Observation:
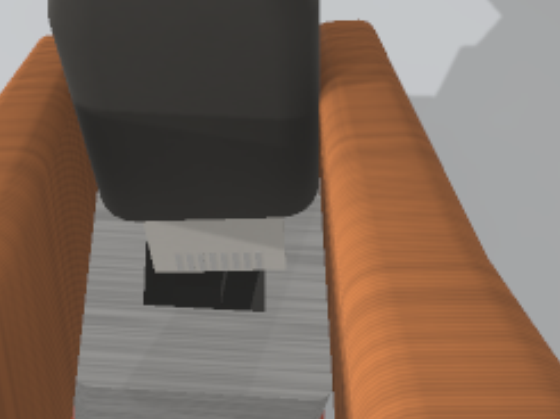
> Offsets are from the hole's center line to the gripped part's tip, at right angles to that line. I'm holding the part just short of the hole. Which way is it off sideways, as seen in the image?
Right.
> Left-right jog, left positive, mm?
1 mm
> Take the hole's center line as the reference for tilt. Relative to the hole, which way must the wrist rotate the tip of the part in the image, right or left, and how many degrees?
Left, 8 degrees
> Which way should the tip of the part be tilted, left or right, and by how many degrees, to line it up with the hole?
Left, 8 degrees
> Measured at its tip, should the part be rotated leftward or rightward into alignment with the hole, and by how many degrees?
Leftward, 8°
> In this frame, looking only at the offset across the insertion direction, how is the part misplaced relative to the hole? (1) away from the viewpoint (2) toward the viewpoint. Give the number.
2
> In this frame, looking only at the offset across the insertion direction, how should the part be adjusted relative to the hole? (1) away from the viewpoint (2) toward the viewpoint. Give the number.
1
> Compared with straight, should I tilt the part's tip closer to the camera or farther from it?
Closer to the camera.
